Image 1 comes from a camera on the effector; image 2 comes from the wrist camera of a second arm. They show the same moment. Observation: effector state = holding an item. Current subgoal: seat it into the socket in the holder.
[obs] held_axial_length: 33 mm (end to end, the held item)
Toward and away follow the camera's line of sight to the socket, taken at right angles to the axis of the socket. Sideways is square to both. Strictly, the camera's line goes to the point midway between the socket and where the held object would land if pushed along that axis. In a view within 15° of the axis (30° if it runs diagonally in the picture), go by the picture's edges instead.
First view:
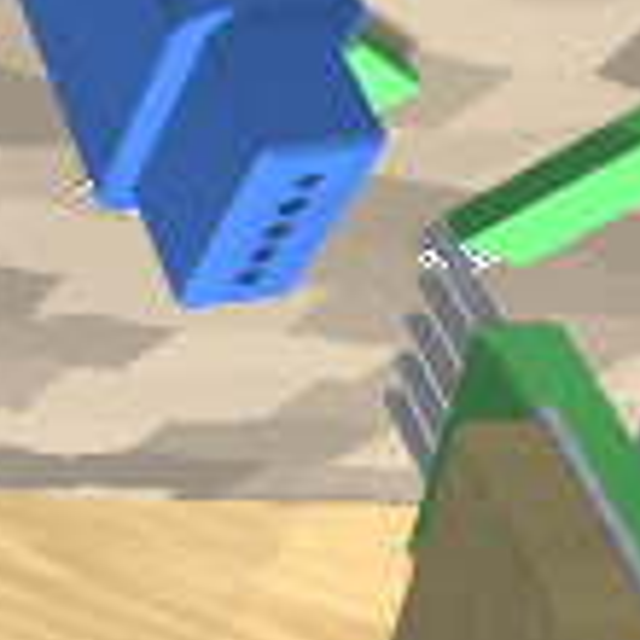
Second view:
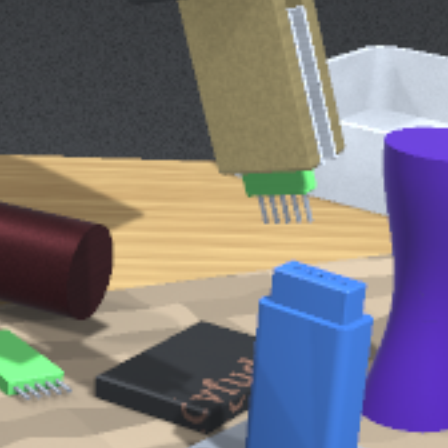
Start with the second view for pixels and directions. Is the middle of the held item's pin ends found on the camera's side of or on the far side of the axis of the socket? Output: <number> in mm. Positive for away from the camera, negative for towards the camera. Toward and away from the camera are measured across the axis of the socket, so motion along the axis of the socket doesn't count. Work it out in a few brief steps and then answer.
The second view: tip at (288, 222), socket at (319, 275)
The first view: tip at (416, 318), socket at (280, 231)
Let g be the gap along the axis, d the offset away from the second view's camera, and s the offset to the right in the second view
s ≈ -6.8 mm
In the second view it looks 9.2 mm out along the axis: 0.94 g + 0.34 d = 9.2
In the first view it looks 3.9 mm across the axis (right is positive): 1.0 d + 0.09 s = 3.9
Solving: g = 8.2 mm, d = 4.5 mm
=> +4.5
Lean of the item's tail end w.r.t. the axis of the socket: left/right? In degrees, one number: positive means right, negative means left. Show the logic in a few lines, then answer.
Tip at (288, 222)
10 mm back along its center line: (276, 171)
If it were straight, that would be at (293, 171)
The difference has a component of 16.9 px left
At about 5.45 px/mm, that's 16.9 / 5.45 = 3.1 mm
Its tail end leans asin(3.1 / 10) = 18° that way, so its tip points right
=> -18
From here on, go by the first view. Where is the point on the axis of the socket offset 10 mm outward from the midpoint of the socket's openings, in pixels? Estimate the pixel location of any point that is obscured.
(373, 435)
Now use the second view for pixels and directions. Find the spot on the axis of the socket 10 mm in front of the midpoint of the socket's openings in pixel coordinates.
(325, 223)
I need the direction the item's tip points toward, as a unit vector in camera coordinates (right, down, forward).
[0.26, 0.92, 0.31]
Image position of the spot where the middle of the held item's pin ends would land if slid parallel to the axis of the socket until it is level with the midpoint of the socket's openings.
(284, 263)
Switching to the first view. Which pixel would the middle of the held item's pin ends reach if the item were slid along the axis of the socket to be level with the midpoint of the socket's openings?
(332, 151)
